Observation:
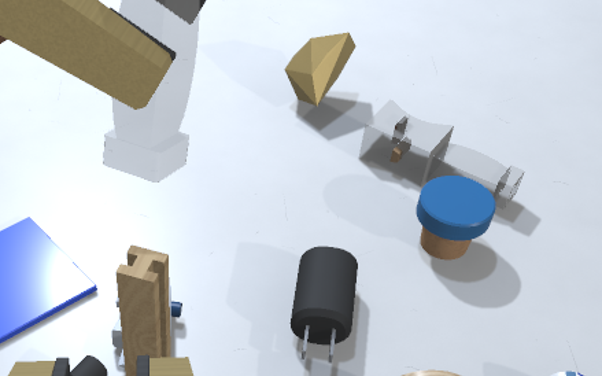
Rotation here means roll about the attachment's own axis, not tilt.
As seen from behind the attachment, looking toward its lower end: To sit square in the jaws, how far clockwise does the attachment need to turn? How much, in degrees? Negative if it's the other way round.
-11
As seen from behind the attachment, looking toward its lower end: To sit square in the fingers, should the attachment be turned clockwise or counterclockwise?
counterclockwise
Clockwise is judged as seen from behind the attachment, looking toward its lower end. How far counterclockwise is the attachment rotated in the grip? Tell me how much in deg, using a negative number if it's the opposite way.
-11
